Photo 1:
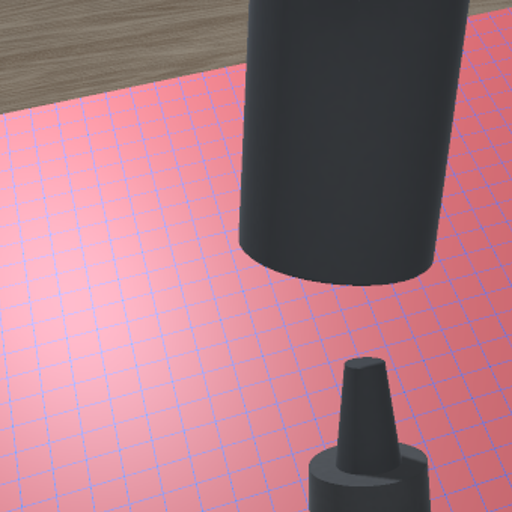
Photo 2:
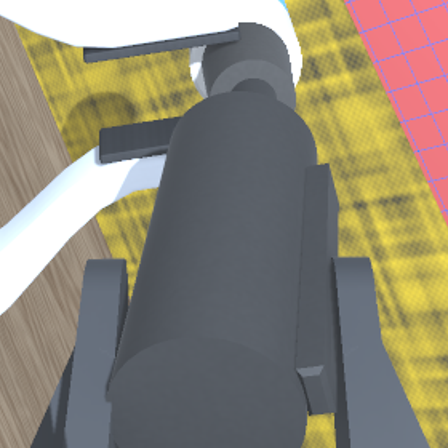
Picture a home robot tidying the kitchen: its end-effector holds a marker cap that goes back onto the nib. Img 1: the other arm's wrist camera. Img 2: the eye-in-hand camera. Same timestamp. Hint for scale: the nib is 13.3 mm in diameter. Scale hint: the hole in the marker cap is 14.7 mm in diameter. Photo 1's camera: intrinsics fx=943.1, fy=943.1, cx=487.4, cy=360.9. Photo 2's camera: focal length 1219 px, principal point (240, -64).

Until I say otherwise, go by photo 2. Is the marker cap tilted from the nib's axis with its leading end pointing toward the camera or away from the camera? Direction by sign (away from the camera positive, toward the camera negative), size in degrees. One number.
-9

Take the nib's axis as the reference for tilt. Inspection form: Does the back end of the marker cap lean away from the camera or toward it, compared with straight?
The back end leans 9° away from the camera.

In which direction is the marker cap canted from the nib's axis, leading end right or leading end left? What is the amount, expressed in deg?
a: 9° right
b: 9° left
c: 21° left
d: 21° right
a

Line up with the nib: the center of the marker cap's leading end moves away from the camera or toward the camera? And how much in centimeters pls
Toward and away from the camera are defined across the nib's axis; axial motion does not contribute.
away, 0.2 cm

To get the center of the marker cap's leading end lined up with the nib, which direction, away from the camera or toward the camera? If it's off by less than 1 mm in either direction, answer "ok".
away

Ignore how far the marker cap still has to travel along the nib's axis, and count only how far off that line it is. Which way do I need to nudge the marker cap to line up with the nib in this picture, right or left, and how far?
Right, 2 mm

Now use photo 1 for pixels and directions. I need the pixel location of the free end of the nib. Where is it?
(364, 362)

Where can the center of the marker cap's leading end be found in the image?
(337, 250)

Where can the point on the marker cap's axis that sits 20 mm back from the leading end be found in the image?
(358, 23)

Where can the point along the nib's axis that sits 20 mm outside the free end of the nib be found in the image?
(356, 154)

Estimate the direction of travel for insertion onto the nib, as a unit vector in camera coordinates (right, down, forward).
[0.00, 0.96, 0.29]

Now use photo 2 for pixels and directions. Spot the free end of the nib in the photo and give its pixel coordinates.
(258, 129)

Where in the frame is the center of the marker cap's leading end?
(243, 154)

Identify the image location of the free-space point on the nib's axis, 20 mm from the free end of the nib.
(270, 195)

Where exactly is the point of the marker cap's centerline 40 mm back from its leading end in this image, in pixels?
(207, 400)

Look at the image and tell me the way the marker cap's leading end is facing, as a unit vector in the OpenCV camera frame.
[0.08, -0.38, 0.92]

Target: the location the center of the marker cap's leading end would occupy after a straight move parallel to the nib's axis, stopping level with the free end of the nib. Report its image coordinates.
(238, 119)

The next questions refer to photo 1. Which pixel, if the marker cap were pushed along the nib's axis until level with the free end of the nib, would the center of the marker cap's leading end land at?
(343, 369)
